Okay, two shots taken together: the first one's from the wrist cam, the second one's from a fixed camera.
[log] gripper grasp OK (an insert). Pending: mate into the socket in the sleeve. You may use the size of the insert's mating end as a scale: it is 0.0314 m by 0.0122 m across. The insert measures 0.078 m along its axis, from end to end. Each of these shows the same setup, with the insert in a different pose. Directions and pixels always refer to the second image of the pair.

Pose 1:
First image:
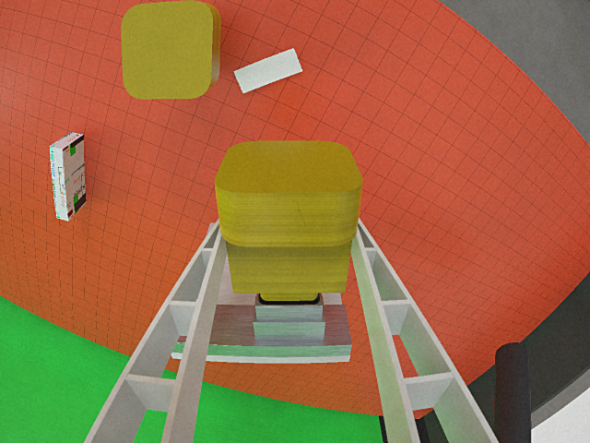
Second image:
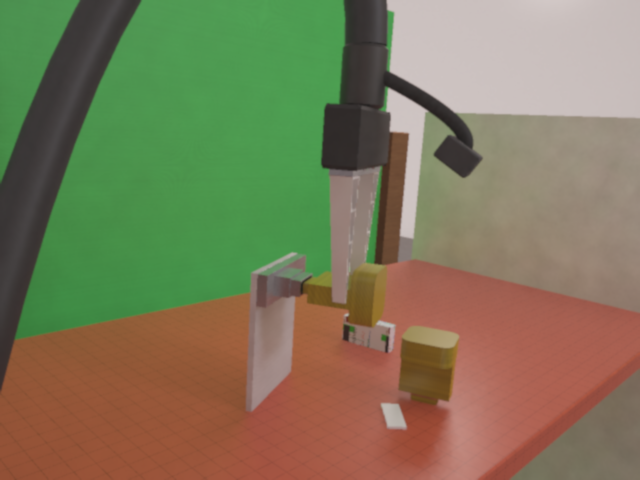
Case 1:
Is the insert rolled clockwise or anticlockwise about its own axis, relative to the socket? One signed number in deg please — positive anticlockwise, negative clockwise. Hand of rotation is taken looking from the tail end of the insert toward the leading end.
0
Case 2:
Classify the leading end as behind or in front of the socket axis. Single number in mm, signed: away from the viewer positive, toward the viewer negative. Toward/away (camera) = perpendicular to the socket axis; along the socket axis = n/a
0.0
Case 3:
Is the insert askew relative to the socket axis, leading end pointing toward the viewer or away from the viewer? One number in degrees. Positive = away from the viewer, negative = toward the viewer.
0
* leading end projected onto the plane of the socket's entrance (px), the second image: (306, 285)
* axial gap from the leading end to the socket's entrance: 1.6 mm

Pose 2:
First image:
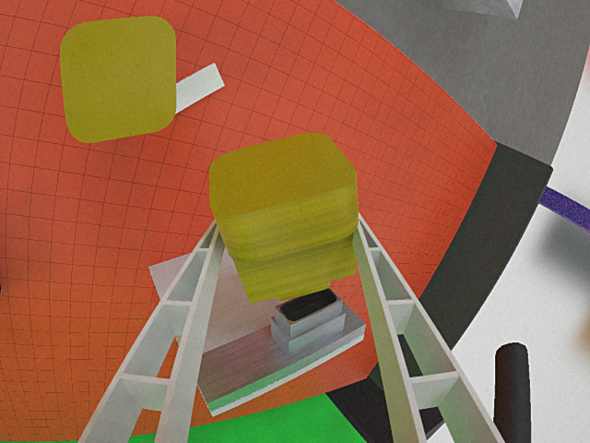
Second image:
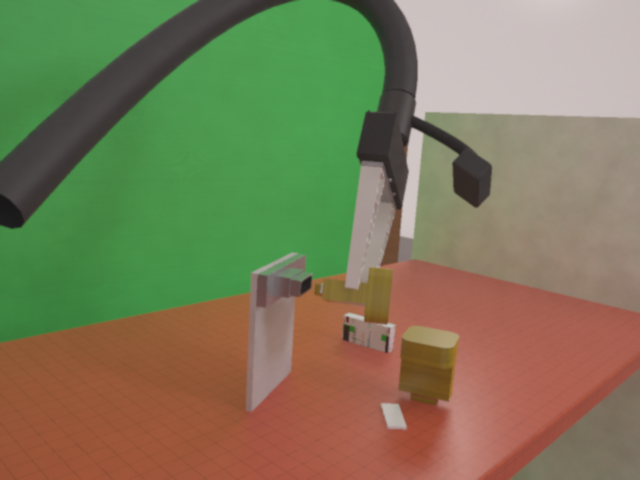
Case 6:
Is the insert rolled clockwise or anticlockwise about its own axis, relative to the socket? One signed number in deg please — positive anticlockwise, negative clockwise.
-20
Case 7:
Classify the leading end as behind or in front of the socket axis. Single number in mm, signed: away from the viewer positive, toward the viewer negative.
+3.5
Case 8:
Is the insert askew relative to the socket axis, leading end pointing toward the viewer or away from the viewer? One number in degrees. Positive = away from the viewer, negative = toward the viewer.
-10
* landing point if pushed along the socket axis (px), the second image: (306, 288)
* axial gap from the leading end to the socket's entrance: 10.5 mm

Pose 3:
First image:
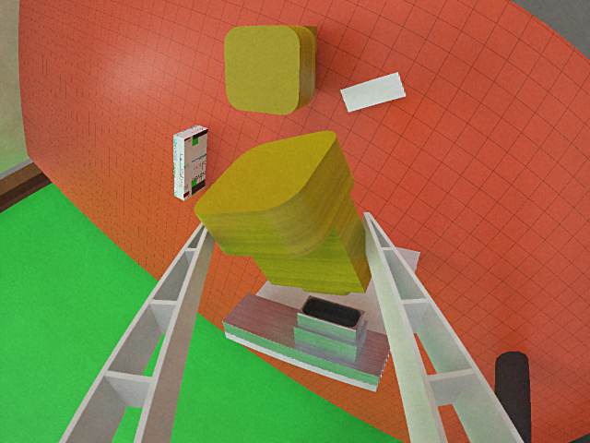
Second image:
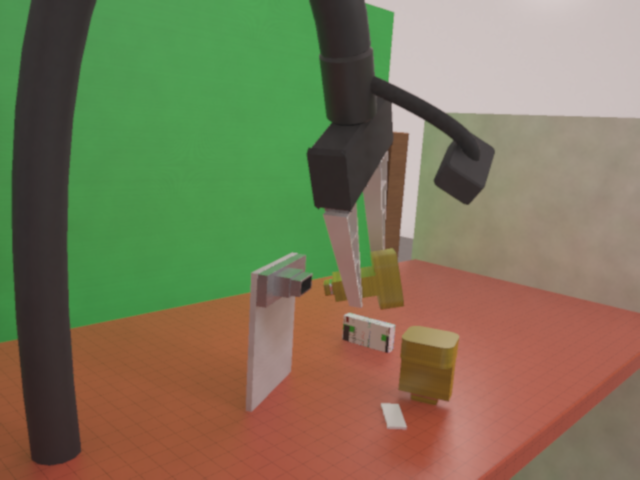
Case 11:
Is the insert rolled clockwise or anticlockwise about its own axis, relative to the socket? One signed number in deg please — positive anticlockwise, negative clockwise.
-2
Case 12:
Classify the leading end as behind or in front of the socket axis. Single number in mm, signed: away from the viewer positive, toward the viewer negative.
+2.8
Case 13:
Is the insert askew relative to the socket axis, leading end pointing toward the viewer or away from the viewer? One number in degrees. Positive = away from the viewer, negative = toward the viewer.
-13
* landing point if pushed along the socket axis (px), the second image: (307, 285)
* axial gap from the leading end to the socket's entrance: 19.4 mm

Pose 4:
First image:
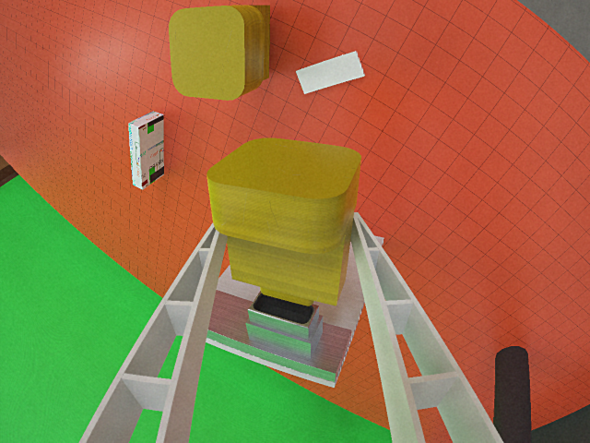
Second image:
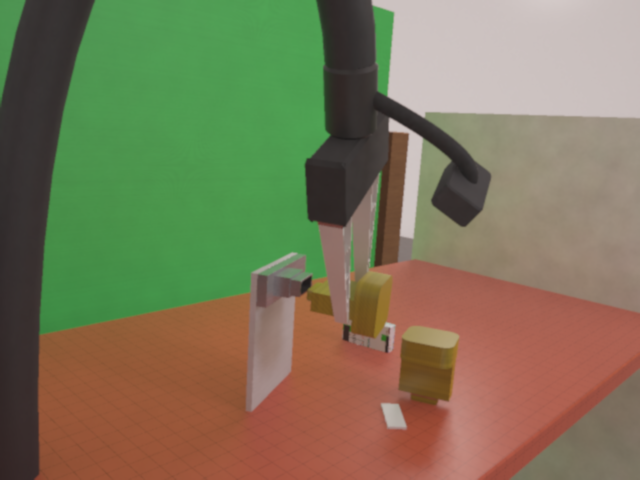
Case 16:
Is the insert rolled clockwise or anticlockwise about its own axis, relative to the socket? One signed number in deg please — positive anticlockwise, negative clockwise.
+3
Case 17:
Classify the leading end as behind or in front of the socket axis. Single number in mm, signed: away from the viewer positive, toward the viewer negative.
0.0
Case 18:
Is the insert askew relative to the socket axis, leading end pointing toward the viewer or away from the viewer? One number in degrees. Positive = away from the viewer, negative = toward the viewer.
+1
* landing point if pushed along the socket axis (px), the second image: (305, 290)
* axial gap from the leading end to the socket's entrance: 7.3 mm

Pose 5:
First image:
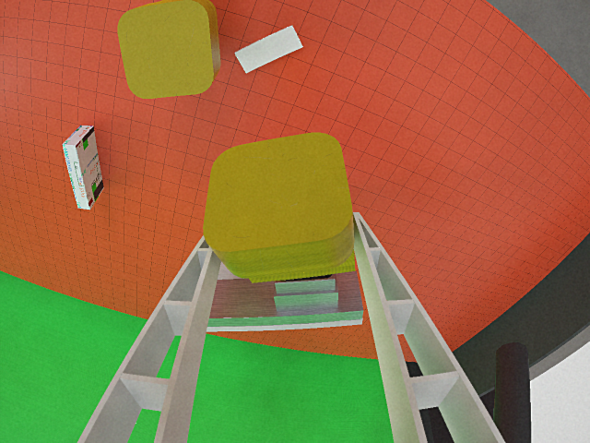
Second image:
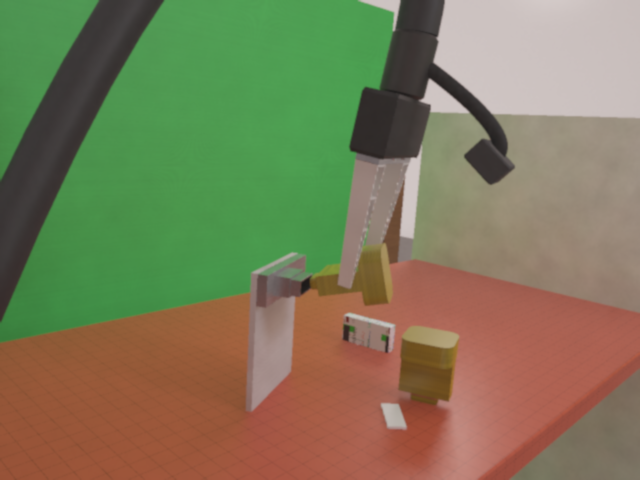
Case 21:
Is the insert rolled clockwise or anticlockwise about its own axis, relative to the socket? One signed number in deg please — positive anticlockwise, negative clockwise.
-1
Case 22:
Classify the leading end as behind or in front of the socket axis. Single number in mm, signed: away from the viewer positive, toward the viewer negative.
-1.8
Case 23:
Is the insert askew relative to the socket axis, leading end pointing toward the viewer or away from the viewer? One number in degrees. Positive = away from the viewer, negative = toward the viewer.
-3
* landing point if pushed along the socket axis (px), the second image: (306, 280)
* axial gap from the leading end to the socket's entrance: 7.9 mm

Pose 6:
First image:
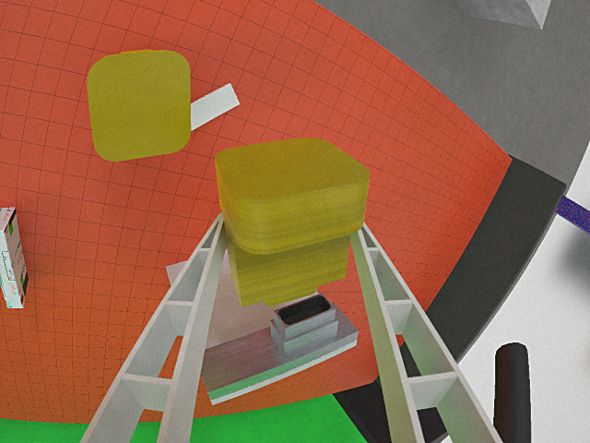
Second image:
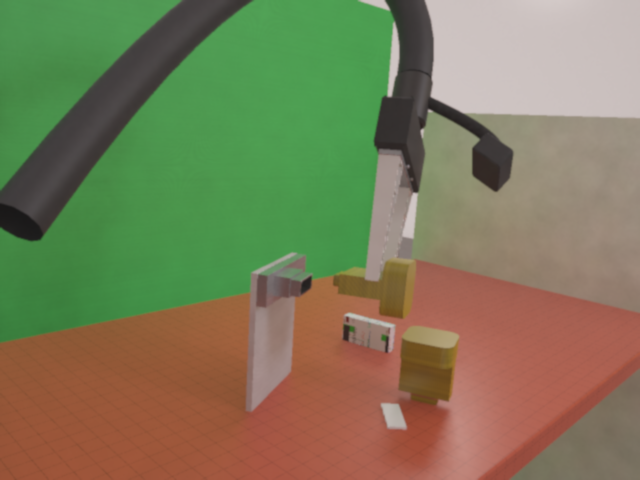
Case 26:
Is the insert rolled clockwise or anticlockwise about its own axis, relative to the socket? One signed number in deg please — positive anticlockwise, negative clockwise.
-5
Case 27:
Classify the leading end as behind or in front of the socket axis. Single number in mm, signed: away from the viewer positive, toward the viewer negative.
+12.6
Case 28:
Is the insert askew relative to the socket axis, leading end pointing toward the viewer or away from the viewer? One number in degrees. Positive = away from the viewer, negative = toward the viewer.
0
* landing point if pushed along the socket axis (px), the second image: (311, 274)
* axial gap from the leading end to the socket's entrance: 28.9 mm
